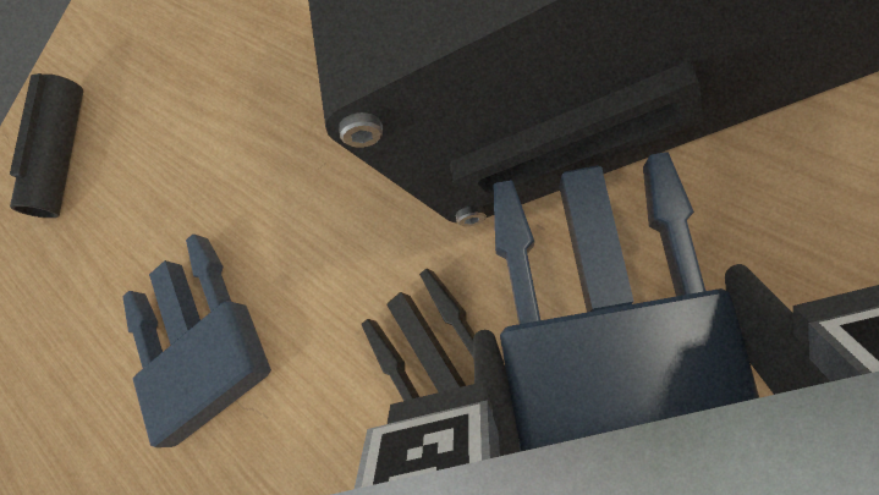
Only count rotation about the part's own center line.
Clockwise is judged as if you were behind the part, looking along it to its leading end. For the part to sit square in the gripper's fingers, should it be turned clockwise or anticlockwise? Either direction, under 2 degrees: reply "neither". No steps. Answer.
Anticlockwise
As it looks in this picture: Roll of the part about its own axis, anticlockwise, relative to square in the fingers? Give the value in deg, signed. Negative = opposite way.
-8
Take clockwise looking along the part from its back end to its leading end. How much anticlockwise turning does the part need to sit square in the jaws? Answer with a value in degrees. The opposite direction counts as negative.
8
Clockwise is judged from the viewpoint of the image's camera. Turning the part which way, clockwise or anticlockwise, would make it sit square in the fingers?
Anticlockwise
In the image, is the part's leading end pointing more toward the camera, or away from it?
Away
